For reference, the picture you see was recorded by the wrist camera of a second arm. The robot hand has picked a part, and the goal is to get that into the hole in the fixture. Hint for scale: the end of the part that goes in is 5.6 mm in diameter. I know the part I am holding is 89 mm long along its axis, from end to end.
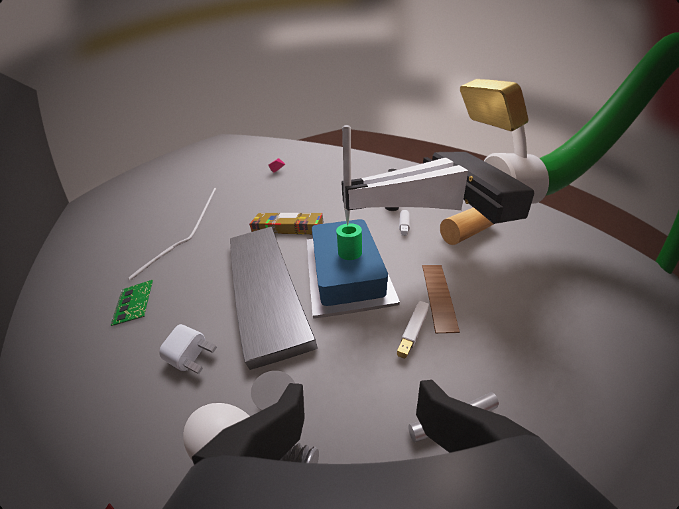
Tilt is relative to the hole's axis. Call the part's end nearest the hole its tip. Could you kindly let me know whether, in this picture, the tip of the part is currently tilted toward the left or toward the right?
The tip is tilted toward the left.

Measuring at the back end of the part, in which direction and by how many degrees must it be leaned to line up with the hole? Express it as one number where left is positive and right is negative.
+2°

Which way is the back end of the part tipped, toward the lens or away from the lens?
Toward the lens

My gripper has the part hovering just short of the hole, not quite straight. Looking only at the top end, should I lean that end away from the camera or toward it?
Away from the camera.

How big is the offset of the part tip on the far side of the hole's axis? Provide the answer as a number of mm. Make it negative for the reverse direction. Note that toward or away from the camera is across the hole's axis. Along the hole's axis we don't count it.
-0.2
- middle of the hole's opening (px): [349, 230]
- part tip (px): [347, 225]
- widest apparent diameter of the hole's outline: 15 px
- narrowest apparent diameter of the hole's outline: 8 px
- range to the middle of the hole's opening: 23.1 cm
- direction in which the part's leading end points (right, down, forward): [0.03, 0.69, 0.72]
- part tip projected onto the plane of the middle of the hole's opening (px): [347, 230]
